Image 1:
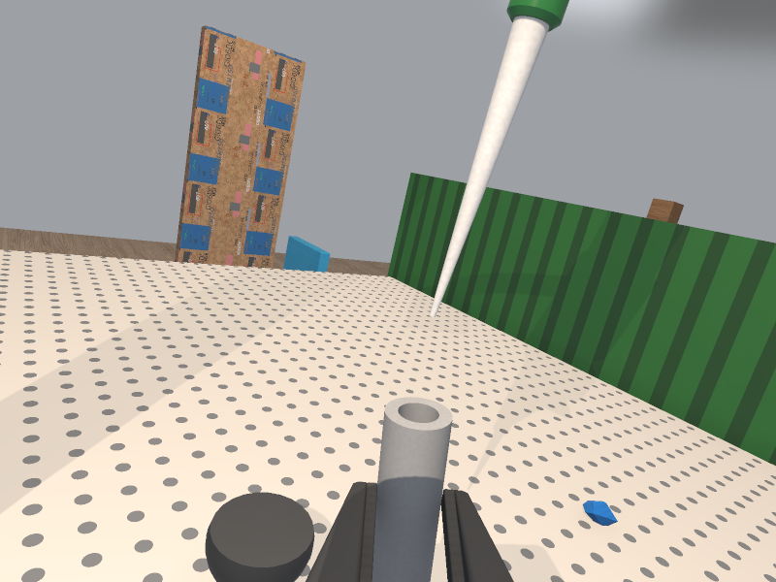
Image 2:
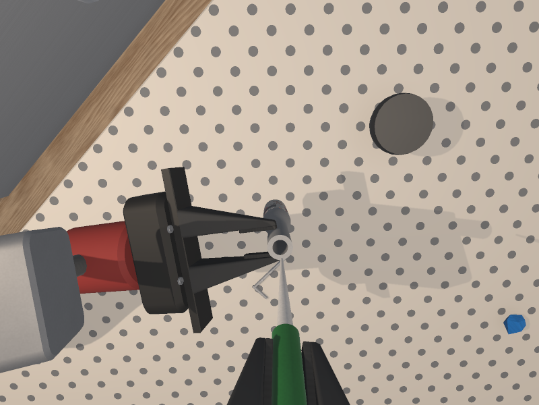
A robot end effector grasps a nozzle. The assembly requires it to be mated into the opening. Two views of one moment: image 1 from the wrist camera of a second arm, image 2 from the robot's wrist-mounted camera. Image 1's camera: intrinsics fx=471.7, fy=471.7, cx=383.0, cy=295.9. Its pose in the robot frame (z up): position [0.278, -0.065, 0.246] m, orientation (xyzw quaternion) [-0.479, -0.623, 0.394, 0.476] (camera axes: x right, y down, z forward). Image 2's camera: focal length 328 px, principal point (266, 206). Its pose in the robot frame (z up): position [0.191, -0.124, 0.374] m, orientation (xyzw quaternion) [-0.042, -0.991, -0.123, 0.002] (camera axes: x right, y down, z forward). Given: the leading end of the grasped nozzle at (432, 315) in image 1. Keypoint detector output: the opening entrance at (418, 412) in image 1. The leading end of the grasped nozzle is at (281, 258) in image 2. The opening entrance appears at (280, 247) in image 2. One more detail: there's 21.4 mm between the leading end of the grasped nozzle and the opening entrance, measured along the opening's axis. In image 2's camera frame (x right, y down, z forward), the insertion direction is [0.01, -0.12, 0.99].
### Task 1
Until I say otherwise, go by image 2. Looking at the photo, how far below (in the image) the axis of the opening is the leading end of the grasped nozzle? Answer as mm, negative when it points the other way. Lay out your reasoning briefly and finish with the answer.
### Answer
Leading end at (281, 258), opening at (280, 247)
Gap along the axis ≈ 21.4 mm
Pushed straight in, it lands at (280, 248)
Its miss has a component of 0.9 px toward the bottom of the picture
Scale that way ≈ 1.74 px/mm
Offset = 0.9 / 1.74 = 0.5 mm
Answer: +0.5
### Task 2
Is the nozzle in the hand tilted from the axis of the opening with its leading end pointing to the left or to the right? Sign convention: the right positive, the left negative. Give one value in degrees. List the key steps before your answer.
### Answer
Leading end at (281, 258)
50 mm back along its center line: (285, 325)
If it were straight, that would be at (287, 299)
The difference has a component of 1.8 px to the left
At about 2.86 px/mm, that's 1.8 / 2.86 = 0.6 mm
Its back end leans asin(0.6 / 50) = 1° that way, so its leading end points to the right
Answer: +1
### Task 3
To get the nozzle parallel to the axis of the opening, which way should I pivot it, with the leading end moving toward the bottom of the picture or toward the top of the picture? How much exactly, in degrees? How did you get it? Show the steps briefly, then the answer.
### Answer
Leading end at (281, 258)
50 mm back along its center line: (285, 325)
If it were straight, that would be at (287, 299)
The difference has a component of 27.1 px toward the bottom of the picture
At about 2.73 px/mm, that's 27.1 / 2.73 = 9.9 mm
Its back end leans asin(9.9 / 50) = 11° that way, so its leading end points toward the top of the picture
Answer: Down, 11 deg
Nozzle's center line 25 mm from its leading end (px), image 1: (473, 193)
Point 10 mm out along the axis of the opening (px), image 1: (423, 368)
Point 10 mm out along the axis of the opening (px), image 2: (280, 252)
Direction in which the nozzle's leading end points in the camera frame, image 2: [0.02, -0.31, 0.95]
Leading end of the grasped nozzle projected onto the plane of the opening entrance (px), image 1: (420, 412)
